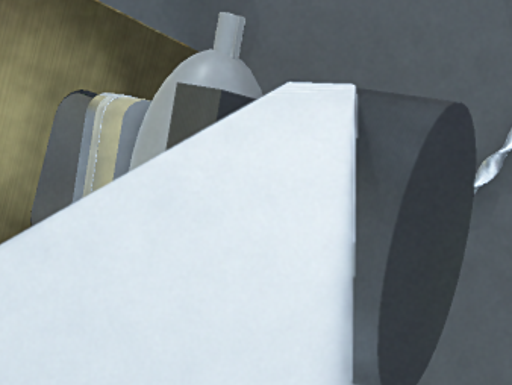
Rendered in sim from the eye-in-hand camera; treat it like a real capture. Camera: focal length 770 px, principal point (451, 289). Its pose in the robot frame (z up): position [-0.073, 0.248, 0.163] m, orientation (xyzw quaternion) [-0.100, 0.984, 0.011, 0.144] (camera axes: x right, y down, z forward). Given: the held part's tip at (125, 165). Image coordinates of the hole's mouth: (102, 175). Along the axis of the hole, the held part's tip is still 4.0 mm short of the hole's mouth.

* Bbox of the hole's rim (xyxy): [28, 87, 166, 248]
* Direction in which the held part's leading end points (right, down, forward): [-0.77, -0.25, 0.59]
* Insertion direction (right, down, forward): [-0.92, -0.29, 0.28]
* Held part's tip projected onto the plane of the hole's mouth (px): (108, 160)

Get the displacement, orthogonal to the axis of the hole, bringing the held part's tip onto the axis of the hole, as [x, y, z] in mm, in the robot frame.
[0.3, 3.1, 0.6]

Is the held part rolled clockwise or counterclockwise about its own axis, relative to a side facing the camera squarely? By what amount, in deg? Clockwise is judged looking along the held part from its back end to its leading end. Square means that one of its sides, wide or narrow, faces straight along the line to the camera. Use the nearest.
7 deg counterclockwise

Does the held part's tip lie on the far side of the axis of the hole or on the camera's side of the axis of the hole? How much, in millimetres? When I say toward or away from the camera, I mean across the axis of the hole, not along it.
0 mm

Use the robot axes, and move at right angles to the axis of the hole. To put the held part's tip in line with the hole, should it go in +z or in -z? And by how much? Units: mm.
1 mm +z

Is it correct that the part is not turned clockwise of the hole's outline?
Yes

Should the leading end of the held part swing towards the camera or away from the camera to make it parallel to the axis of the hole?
Towards

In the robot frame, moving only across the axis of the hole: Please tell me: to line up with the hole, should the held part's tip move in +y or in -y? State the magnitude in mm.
3 mm +y

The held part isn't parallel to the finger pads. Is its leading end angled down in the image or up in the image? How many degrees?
6 deg down

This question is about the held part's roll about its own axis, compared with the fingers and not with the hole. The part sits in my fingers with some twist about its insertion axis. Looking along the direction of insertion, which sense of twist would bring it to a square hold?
Counterclockwise

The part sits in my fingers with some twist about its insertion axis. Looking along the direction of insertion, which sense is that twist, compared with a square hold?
Clockwise

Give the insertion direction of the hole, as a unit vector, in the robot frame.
[1.00, -0.09, 0.00]
